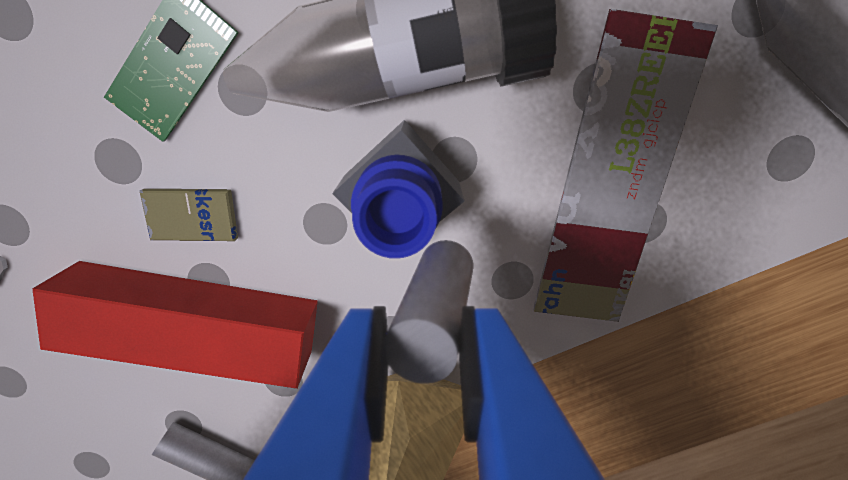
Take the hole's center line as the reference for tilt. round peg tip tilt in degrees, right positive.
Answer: 10
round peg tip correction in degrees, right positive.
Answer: -10
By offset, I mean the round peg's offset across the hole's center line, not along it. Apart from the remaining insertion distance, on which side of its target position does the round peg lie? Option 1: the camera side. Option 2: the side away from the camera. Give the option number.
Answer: 2
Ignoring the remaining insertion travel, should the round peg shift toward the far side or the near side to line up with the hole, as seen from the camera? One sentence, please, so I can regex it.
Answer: It should shift toward the near side.
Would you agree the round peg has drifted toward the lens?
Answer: No
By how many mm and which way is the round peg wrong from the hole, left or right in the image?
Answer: 14.0 mm right
